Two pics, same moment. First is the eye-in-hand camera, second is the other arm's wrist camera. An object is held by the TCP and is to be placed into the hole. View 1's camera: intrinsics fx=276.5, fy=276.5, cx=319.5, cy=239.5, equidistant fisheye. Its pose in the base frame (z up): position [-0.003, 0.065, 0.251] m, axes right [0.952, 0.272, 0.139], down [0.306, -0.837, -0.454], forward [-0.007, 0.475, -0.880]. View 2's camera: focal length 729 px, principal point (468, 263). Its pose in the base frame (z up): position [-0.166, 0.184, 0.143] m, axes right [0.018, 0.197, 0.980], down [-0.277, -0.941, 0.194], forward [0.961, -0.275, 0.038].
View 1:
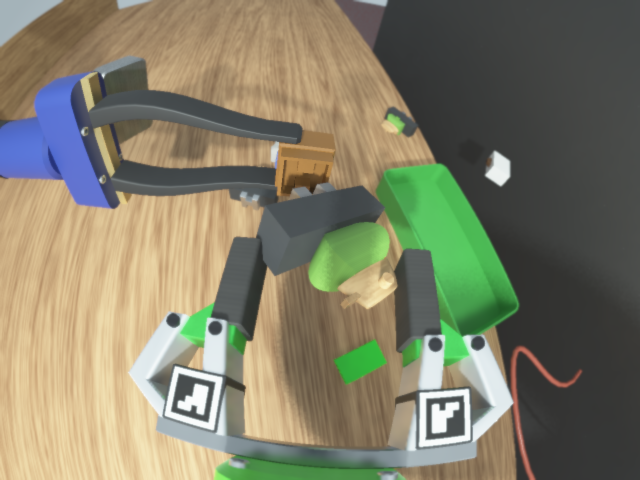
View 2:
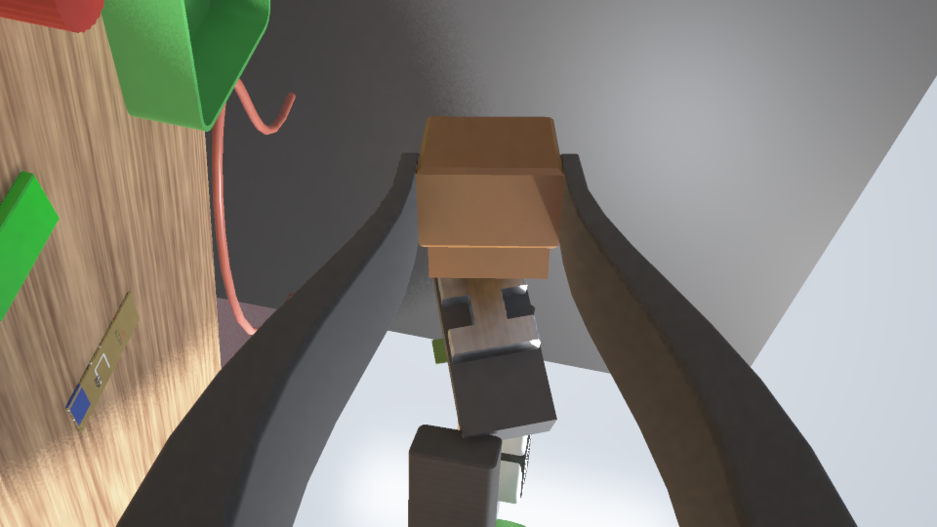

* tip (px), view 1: (303, 202)
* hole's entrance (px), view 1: (303, 179)
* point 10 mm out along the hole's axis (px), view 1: (303, 194)
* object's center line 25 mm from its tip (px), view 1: (340, 244)
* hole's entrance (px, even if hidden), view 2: (488, 247)
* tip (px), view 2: (488, 306)
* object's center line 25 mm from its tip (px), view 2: (484, 338)
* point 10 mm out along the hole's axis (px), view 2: (488, 286)
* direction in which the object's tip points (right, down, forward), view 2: [0.01, -0.38, -0.93]
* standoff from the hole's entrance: 15 mm
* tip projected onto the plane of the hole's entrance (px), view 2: (488, 247)
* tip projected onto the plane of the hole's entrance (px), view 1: (303, 179)

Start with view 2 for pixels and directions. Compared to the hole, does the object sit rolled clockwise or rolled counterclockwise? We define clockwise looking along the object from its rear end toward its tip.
clockwise

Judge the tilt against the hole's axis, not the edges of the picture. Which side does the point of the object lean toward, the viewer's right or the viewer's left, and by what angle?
The viewer's right, 2°

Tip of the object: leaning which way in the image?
Right

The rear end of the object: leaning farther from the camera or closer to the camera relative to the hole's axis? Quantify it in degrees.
35° farther

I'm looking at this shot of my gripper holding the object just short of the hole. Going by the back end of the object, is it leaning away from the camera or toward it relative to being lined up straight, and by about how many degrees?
Away from the camera, 35°

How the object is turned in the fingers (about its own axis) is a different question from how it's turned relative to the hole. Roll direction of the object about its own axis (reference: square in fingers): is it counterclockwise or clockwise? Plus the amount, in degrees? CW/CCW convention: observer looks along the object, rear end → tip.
26° clockwise
